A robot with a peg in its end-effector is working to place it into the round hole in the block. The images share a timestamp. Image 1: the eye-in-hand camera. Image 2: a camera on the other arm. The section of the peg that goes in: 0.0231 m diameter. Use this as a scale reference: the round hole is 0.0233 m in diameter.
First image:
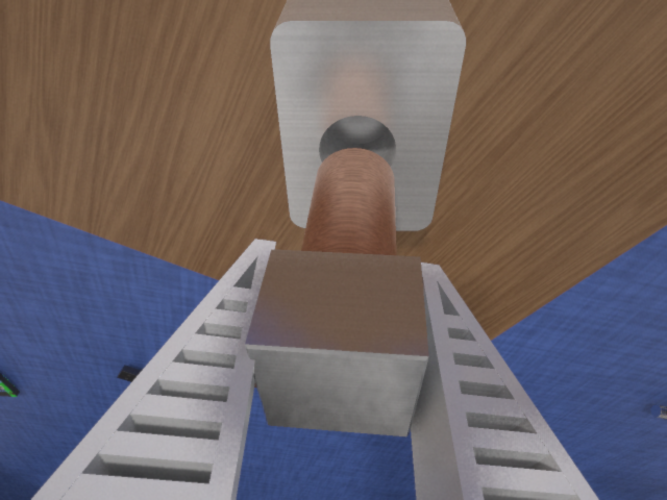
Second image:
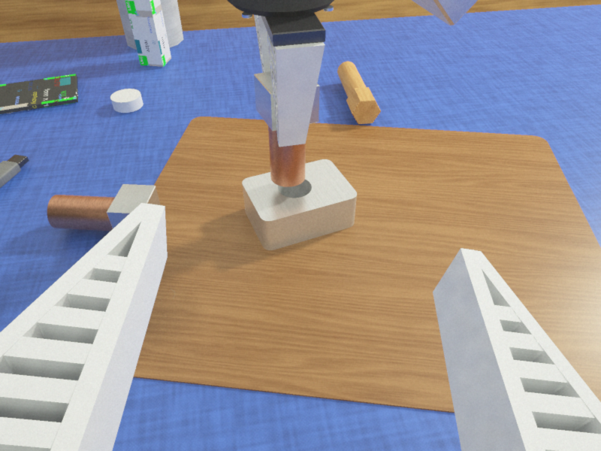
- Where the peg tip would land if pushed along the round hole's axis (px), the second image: (288, 188)
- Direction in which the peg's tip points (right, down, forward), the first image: [0.09, -0.69, 0.72]

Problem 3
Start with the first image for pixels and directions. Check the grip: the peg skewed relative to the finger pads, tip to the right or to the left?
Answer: Right

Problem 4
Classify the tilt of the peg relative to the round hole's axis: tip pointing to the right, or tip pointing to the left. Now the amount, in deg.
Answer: Right, 2 degrees
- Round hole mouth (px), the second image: (294, 187)

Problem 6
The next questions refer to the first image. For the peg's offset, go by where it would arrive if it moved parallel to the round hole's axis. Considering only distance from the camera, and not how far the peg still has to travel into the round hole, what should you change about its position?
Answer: Move it closer to the camera

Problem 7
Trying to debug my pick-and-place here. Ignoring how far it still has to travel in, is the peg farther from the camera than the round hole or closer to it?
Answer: Farther
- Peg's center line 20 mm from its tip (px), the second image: (287, 150)
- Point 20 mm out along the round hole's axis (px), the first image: (356, 191)
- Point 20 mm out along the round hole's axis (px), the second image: (294, 162)
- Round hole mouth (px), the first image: (357, 151)
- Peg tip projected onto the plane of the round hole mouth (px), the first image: (355, 164)
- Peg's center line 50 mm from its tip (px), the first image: (342, 320)
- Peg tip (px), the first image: (355, 182)
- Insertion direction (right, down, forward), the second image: [0.00, 0.74, 0.67]

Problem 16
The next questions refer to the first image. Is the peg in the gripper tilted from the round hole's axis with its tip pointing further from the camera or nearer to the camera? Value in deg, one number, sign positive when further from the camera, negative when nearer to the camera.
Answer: +1
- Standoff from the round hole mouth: 9.7 mm
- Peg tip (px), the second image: (287, 176)

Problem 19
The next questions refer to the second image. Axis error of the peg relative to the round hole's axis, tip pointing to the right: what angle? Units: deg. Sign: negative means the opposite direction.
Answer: 0
